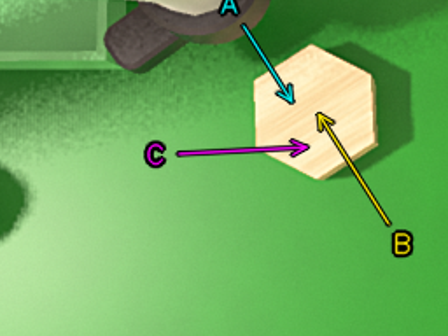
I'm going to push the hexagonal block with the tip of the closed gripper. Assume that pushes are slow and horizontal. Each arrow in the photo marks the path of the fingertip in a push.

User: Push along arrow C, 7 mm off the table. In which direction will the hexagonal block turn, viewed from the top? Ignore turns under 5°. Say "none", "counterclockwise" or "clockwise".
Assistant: counterclockwise

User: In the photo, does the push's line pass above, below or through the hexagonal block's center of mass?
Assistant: Below it

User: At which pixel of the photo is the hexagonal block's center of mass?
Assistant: (317, 113)

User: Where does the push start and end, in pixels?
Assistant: From (178, 153) to (306, 147)
